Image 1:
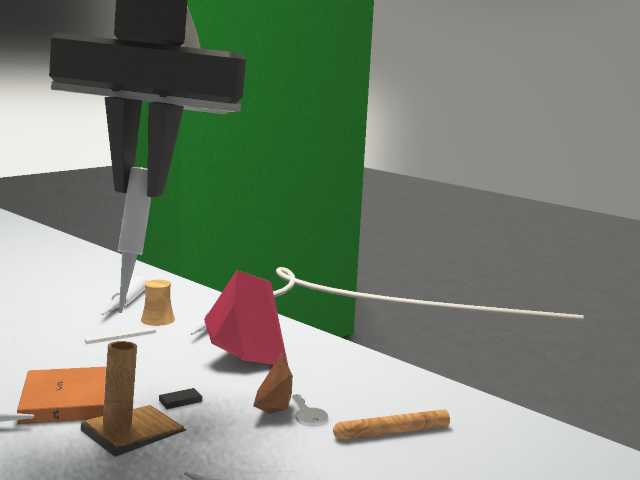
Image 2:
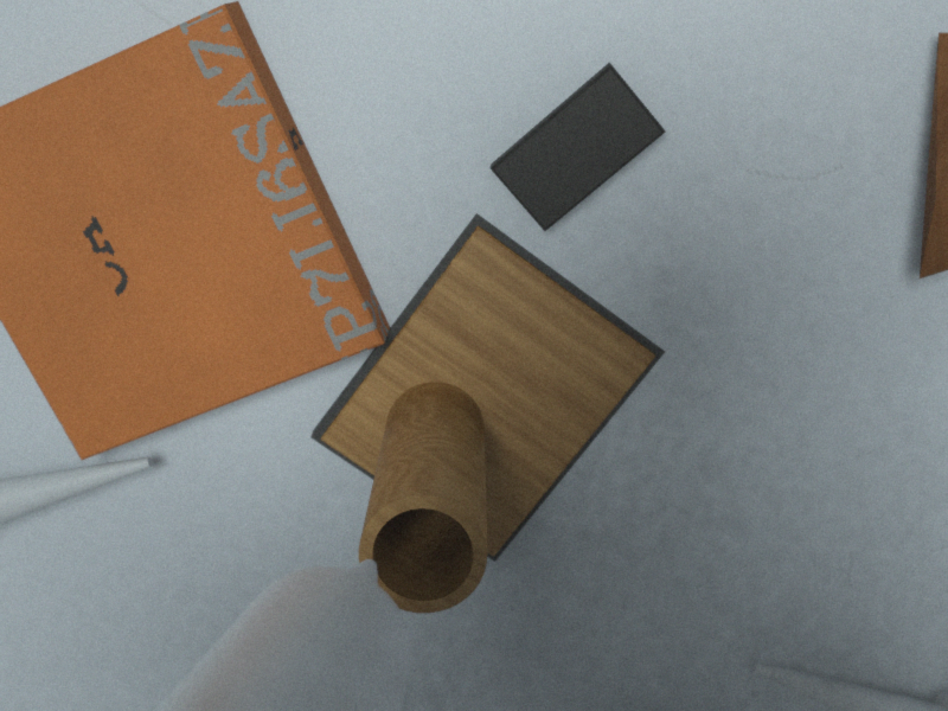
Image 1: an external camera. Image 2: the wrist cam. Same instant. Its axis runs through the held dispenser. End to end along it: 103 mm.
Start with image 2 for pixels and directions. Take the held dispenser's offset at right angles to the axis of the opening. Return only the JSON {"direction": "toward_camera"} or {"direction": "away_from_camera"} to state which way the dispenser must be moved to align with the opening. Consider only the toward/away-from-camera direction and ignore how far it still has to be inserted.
{"direction": "away_from_camera"}
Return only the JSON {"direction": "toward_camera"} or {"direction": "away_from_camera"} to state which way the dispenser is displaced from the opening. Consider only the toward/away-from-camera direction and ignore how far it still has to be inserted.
{"direction": "toward_camera"}
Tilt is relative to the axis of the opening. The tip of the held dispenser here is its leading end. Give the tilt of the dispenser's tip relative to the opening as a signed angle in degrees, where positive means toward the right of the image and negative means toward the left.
+3°
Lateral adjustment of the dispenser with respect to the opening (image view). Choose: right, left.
Right
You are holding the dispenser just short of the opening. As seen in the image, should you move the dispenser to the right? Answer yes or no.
Yes
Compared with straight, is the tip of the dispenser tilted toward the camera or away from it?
The tip is tilted 15° away from the camera.
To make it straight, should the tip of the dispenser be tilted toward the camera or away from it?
The tip should be tilted 15° toward the camera.
